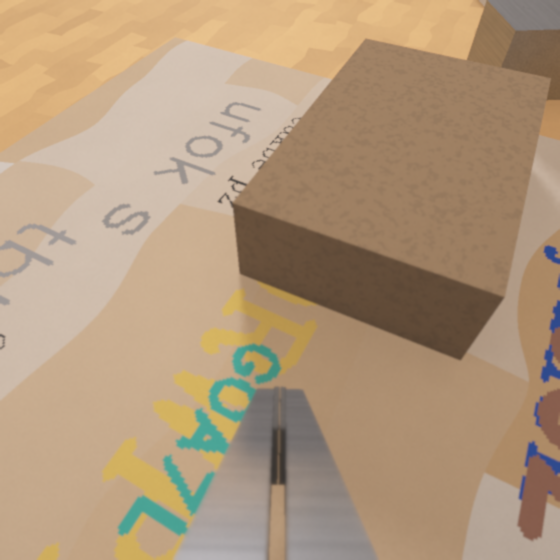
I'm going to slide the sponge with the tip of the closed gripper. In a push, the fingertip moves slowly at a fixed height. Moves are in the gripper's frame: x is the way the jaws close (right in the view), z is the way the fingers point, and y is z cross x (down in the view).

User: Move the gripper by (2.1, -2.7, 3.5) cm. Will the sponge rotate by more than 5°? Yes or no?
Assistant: No

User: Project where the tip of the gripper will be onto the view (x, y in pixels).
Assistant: (358, 258)

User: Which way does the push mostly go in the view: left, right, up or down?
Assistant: up

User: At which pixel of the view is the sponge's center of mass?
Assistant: (404, 170)

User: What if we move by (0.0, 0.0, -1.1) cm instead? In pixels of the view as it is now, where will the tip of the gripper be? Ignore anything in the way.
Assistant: (278, 441)
